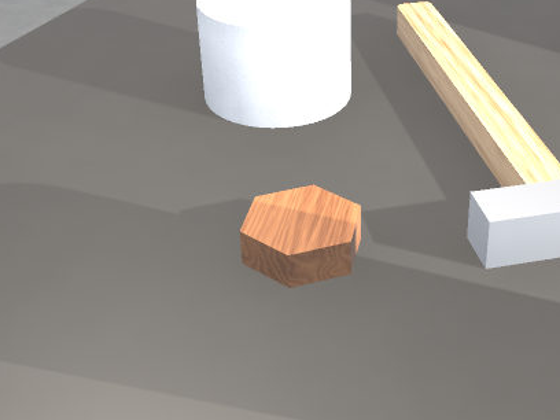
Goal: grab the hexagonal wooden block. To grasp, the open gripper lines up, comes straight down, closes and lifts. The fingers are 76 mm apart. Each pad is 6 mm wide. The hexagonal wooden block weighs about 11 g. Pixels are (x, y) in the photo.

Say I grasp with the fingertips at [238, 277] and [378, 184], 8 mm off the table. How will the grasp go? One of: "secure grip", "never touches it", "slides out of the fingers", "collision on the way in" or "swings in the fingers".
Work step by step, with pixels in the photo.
Way in: clear.
The fingers overlap it by 6 mm from their tips.
Width at the pads: 38 mm
Once gripped, the pads press on it head-on.
Weight: about 11 g
Center of mass: [302, 234], 1 mm horizontally from the middle of where it's gripped
The pads can hold that.
Answer: secure grip
